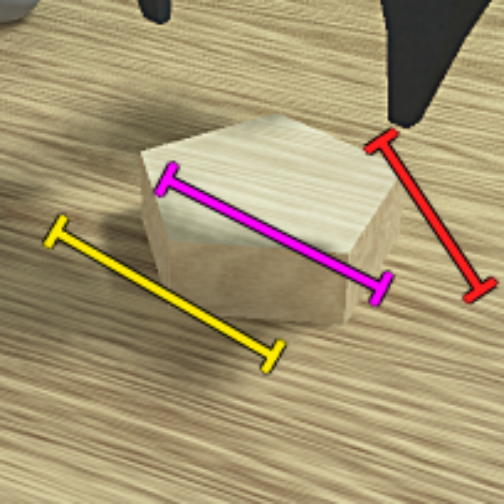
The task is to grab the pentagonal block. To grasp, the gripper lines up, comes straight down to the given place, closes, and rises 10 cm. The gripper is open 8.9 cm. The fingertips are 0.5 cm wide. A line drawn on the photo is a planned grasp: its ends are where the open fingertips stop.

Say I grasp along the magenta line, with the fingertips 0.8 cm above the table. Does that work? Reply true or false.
true
